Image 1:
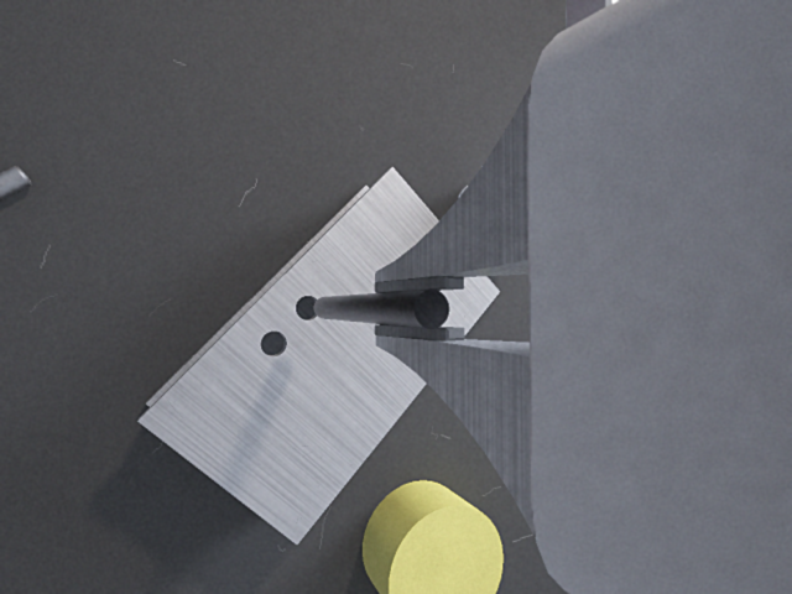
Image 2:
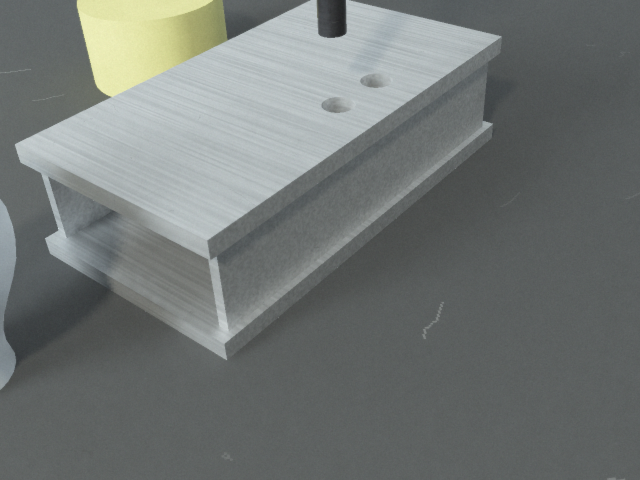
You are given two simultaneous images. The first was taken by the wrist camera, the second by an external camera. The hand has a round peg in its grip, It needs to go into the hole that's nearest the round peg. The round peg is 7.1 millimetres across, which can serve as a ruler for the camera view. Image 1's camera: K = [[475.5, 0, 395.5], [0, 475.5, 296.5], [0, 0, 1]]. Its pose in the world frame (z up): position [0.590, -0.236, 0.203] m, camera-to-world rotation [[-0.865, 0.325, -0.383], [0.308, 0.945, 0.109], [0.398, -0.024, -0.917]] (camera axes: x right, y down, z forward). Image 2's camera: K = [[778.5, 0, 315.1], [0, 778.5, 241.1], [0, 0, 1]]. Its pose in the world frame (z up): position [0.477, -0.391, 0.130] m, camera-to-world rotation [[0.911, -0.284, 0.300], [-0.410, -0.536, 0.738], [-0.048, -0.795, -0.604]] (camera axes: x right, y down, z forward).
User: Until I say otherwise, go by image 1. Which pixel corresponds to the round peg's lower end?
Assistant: (324, 307)
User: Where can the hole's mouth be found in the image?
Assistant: (308, 308)
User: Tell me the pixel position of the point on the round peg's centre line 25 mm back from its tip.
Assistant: (348, 308)
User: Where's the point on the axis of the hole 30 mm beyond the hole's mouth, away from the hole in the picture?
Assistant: (330, 307)
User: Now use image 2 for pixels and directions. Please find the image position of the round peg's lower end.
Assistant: (332, 32)
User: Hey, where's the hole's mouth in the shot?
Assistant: (338, 104)
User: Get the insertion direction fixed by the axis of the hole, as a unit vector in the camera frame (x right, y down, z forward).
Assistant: [0.05, 0.80, 0.60]
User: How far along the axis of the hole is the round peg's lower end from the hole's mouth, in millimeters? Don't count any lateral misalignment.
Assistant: 19.9 mm
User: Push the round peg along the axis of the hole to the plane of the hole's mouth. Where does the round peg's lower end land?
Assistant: (335, 105)
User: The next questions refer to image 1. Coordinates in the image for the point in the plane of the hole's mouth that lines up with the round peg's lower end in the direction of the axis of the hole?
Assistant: (310, 307)
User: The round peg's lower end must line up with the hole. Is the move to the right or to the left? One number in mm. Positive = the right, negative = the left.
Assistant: -0.8
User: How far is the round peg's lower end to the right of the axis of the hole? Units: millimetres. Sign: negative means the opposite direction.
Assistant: 0.8
